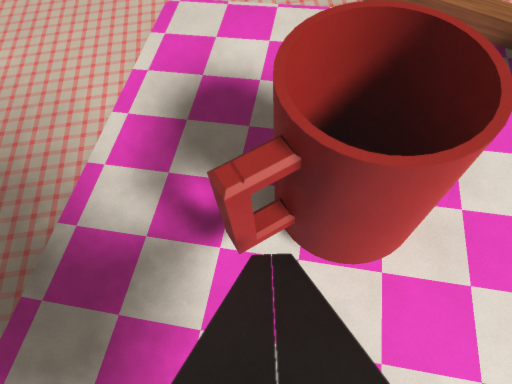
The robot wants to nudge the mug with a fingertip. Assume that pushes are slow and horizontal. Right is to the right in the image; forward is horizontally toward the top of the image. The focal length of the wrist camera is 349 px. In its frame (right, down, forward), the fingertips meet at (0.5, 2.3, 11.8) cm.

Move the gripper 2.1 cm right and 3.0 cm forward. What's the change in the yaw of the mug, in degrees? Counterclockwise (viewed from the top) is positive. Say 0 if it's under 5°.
0
